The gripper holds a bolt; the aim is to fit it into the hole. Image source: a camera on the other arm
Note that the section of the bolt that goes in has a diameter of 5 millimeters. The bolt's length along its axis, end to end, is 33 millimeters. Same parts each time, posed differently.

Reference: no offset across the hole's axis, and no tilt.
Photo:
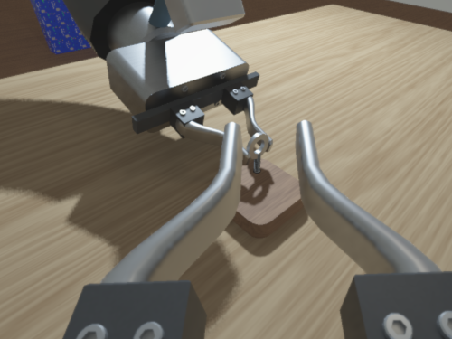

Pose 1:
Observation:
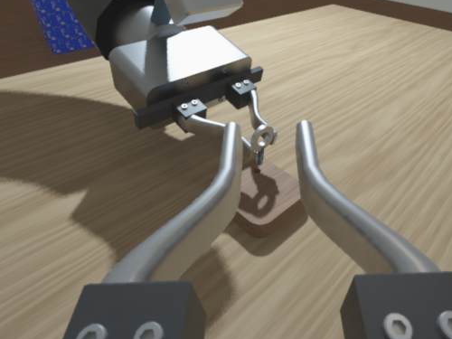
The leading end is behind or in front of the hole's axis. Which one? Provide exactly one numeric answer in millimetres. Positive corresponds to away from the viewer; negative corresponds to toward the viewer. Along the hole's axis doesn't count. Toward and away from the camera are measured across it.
-1.2

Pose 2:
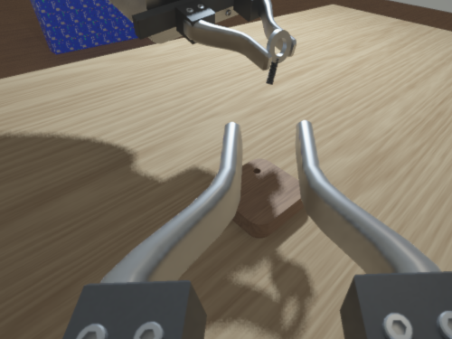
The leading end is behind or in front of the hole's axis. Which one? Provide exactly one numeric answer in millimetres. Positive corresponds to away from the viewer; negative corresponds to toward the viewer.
+6.9

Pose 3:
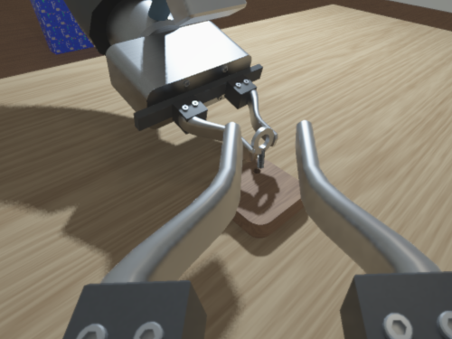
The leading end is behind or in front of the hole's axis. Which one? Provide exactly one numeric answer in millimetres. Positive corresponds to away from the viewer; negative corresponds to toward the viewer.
-2.6

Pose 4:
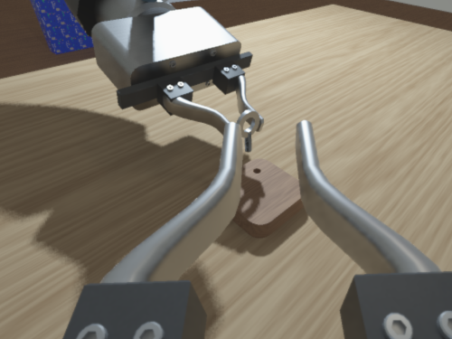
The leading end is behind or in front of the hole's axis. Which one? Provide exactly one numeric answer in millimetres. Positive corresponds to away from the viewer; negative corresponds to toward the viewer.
+3.6

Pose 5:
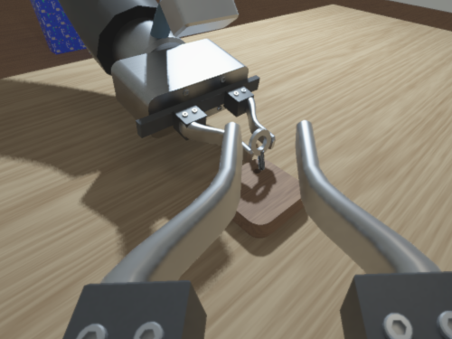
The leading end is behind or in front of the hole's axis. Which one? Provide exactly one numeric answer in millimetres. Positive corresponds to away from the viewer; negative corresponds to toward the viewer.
+0.7

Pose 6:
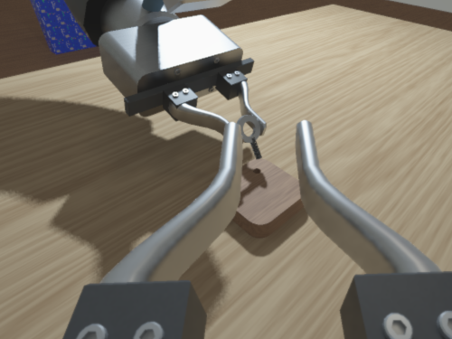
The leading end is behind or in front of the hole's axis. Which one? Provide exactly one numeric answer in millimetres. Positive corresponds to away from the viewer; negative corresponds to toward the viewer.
+0.8

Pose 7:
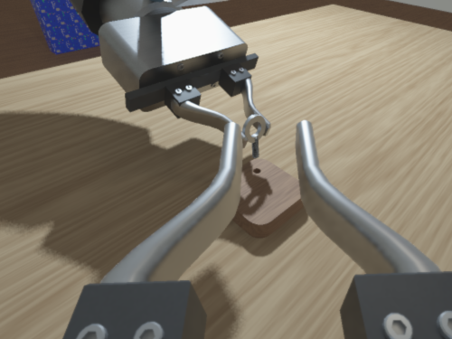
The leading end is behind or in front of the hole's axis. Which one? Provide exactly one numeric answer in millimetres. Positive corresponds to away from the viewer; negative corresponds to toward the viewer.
+1.3
